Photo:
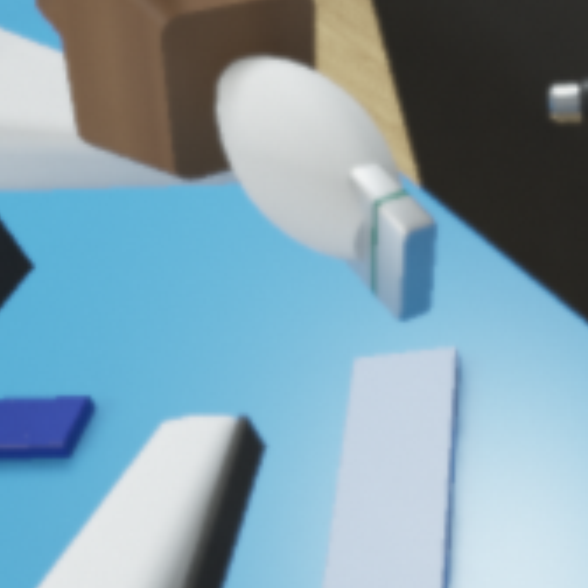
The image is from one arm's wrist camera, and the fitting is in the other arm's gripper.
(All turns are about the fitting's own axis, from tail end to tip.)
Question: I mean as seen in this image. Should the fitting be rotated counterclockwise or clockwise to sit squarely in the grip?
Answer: counterclockwise
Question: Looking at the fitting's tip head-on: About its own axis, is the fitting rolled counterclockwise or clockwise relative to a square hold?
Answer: clockwise
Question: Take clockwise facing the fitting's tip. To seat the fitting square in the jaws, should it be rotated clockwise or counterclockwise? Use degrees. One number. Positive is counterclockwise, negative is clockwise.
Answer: 16
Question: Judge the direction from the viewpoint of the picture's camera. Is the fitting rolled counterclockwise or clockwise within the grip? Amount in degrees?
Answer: clockwise, 16°
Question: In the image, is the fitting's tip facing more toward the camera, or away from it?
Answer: toward
